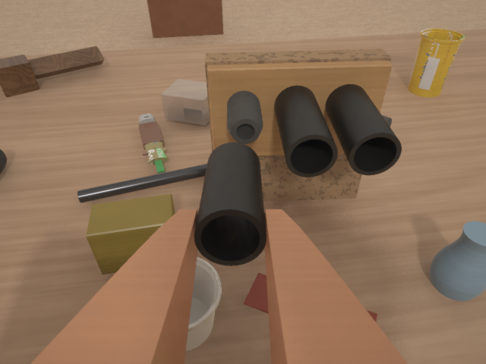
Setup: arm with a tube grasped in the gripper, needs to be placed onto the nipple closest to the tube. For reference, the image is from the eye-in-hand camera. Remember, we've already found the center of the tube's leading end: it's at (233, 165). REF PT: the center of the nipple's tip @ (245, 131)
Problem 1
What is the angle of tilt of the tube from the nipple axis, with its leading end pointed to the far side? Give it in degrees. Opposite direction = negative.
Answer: 9
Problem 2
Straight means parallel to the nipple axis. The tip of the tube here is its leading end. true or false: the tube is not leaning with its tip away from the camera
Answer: false
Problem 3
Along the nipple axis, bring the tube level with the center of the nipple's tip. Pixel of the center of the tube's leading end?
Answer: (233, 135)
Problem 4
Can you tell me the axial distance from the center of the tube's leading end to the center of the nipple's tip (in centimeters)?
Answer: 2.2 cm
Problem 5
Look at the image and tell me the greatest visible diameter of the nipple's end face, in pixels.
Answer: 29 px
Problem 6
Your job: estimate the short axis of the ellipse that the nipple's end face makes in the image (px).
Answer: 25 px
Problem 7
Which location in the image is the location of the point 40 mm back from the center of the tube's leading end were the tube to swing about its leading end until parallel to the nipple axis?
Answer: (235, 246)
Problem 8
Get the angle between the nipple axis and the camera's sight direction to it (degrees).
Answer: 31 degrees
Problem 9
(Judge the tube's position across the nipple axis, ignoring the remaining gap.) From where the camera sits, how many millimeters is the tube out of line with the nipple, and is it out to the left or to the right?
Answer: 5 mm, to the left
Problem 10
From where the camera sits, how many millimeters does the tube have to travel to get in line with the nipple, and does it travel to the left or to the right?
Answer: 5 mm, to the right
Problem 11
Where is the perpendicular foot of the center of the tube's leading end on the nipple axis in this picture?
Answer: (248, 162)
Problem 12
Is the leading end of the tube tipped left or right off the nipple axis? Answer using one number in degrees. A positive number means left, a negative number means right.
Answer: -2
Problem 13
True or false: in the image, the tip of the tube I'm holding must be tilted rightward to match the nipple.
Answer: False
